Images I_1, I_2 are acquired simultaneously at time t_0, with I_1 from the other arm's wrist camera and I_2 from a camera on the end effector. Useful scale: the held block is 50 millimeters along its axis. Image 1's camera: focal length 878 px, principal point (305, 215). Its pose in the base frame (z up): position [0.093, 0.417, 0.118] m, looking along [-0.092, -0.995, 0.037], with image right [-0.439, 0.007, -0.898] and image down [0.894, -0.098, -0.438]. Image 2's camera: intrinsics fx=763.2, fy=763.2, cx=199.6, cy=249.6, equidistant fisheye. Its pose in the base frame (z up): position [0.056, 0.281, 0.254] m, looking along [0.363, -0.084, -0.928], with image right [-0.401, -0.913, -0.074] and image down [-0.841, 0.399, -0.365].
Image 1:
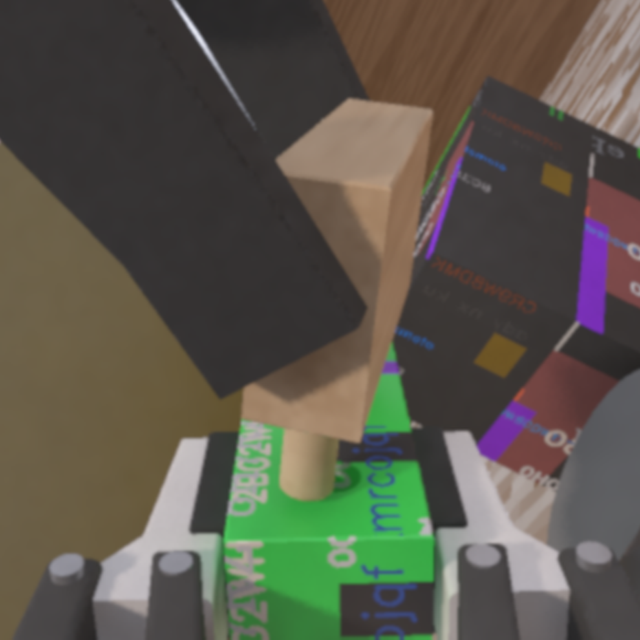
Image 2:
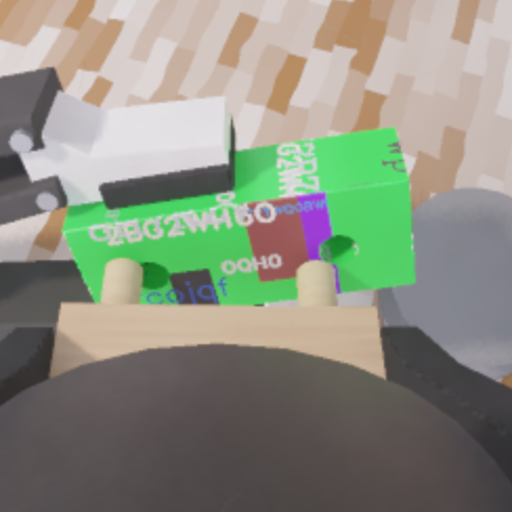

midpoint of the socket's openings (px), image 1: (331, 411)
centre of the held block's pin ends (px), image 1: (332, 421)
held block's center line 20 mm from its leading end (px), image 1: (344, 312)
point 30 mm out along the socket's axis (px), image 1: (327, 249)
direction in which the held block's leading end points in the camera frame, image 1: [-0.09, 0.95, 0.29]
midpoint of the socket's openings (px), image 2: (243, 263)
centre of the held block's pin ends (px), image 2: (219, 269)
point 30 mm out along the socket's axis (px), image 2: (241, 376)
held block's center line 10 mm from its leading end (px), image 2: (219, 308)
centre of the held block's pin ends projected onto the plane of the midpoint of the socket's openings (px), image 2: (219, 266)
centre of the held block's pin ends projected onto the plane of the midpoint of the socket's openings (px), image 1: (332, 426)
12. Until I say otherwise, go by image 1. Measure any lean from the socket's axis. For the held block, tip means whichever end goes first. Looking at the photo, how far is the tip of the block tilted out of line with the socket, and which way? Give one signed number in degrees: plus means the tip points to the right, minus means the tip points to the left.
-7°
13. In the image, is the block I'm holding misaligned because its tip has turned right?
No
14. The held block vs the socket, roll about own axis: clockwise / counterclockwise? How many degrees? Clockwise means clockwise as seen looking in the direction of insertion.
clockwise, 12 degrees
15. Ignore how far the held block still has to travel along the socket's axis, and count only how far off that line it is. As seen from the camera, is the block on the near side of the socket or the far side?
near
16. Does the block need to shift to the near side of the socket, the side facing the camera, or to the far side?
far
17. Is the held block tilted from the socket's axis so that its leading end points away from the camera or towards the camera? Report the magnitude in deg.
away, 1 degree
